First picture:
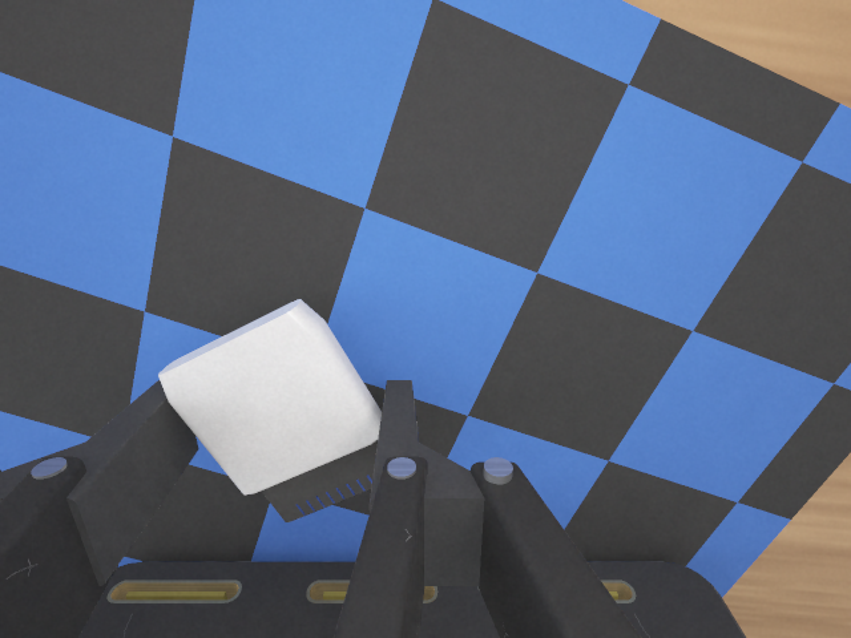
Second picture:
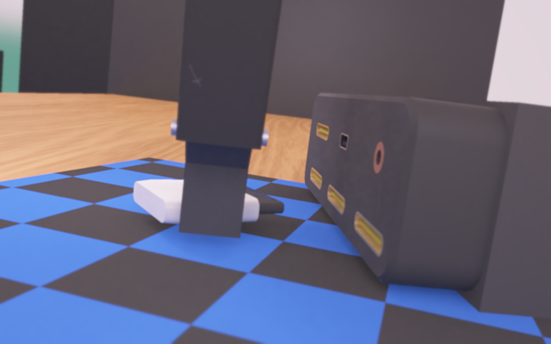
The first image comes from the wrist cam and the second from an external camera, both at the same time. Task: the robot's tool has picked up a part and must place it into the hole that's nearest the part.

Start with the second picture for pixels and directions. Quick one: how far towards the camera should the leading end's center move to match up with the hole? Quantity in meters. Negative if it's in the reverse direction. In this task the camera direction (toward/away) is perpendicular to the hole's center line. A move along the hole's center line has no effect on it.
-0.0055
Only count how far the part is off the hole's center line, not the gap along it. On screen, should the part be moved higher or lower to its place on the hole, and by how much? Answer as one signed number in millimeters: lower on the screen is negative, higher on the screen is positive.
+3.1 mm
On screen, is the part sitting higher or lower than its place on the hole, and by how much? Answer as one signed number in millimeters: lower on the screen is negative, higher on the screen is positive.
-3.1 mm
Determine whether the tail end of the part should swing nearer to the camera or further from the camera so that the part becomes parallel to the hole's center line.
Further
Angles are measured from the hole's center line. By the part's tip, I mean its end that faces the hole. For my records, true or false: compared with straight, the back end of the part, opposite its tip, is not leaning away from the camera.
True
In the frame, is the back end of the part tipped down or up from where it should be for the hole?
down
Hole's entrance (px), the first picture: x=372, y=591
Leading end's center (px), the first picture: x=341, y=495
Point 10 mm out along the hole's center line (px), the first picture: x=370, y=562
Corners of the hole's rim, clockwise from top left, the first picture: x=312, y=582, x=433, y=582, x=433, y=600, x=308, y=600
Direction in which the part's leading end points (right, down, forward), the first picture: [0.45, 0.83, 0.34]
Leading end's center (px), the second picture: x=263, y=198
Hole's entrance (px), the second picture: x=335, y=198
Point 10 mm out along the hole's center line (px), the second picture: x=311, y=196
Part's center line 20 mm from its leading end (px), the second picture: x=215, y=199
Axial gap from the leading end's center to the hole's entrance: 0.0293 m
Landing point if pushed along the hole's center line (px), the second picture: x=337, y=206
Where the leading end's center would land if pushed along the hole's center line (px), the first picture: x=349, y=584
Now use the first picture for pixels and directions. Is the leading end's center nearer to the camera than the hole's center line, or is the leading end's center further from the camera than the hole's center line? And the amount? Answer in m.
Further, 0.0030 m
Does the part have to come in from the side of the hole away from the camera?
Yes
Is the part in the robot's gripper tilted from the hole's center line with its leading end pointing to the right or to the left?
Right
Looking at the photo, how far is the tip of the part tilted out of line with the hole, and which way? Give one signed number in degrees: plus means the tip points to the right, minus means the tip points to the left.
26°
